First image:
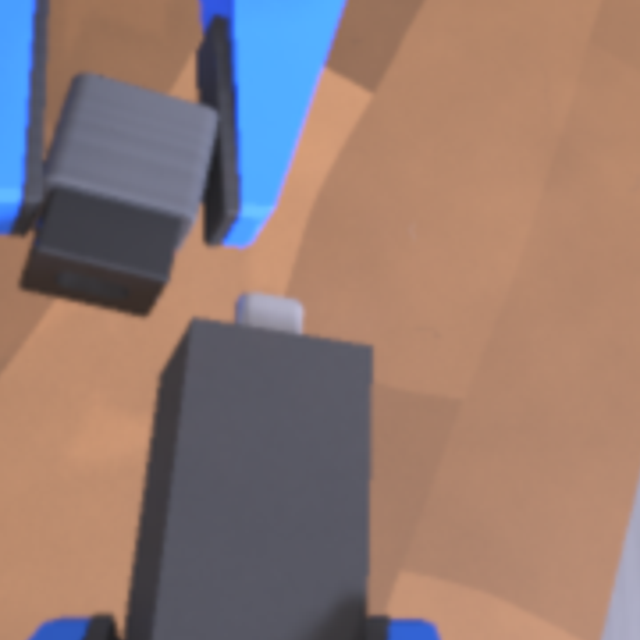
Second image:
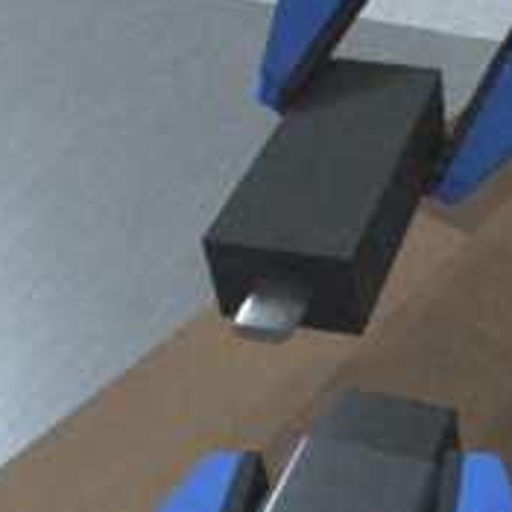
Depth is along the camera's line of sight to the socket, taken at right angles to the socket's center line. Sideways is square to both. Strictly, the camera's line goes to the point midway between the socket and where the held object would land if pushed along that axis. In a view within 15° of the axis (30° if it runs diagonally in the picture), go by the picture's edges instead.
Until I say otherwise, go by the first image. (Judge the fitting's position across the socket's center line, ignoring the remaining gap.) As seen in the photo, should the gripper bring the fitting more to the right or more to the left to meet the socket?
It should bring it more to the left.

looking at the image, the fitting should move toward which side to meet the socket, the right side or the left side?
the left side

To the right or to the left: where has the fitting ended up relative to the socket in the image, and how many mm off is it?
To the right, 19 mm

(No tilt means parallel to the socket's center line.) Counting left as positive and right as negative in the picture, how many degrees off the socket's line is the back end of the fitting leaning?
-4°

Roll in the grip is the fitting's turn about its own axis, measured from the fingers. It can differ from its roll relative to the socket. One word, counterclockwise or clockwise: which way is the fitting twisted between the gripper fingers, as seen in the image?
clockwise
